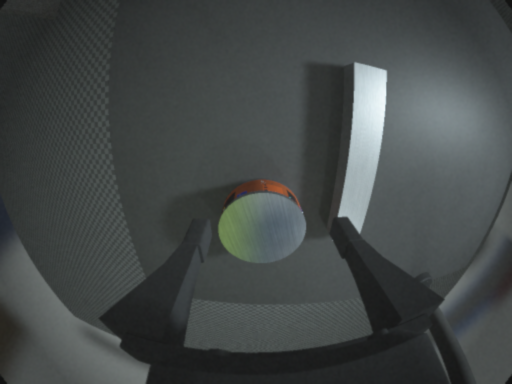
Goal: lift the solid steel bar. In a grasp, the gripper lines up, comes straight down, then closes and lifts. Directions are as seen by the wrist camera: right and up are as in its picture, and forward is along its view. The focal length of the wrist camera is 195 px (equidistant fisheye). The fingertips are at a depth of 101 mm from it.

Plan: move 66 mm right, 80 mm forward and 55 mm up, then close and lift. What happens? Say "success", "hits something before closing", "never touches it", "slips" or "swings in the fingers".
hits something before closing

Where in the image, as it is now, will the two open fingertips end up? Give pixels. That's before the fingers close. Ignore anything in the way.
(300, 154) and (359, 157)
